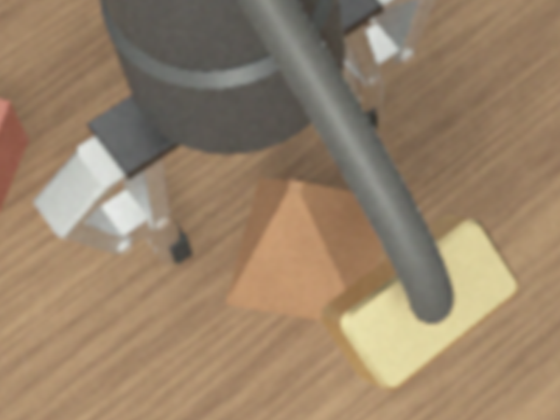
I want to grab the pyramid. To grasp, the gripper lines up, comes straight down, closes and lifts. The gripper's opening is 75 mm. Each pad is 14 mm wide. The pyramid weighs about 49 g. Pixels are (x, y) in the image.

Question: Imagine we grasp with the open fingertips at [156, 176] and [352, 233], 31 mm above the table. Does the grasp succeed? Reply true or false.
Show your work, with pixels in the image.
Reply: Way in: clear.
The fingers overlap it by 25 mm from their tips.
Width at the pads: 25 mm
Once gripped, the pads press on it about 25° from head-on.
Weight: about 49 g
Center of mass: [306, 234], 1 mm horizontally from the middle of where it's gripped
The pads can hold that.
Answer: true
